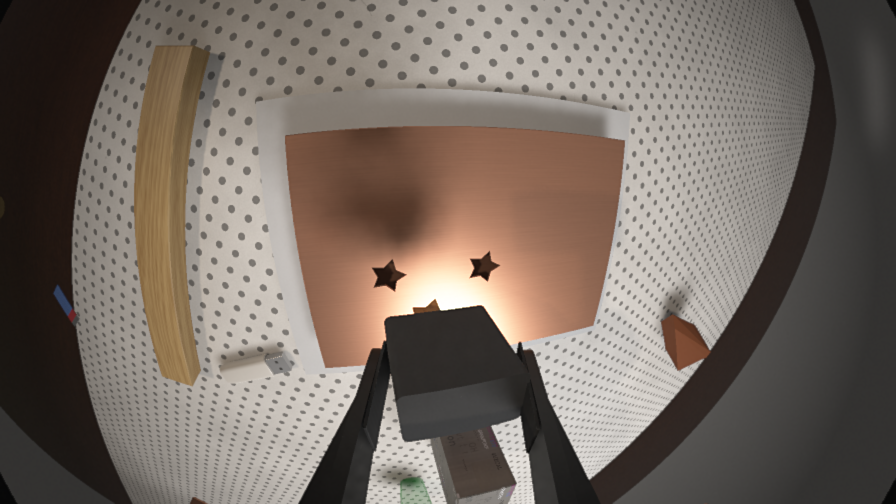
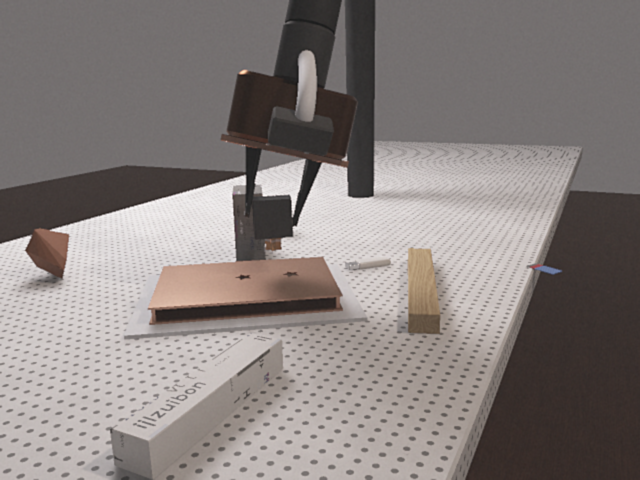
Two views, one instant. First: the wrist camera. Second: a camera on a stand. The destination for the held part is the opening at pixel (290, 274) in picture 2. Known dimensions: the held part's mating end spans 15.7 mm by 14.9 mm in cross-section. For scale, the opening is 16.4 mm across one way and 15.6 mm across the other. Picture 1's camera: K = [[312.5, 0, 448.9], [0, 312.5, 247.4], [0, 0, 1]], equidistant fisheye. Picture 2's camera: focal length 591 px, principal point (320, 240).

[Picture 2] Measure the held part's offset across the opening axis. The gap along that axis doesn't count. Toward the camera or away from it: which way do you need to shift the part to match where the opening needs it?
Toward

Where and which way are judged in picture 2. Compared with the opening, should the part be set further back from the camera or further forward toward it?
Further forward

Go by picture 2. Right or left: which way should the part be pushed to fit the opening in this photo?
It should be pushed to the right.
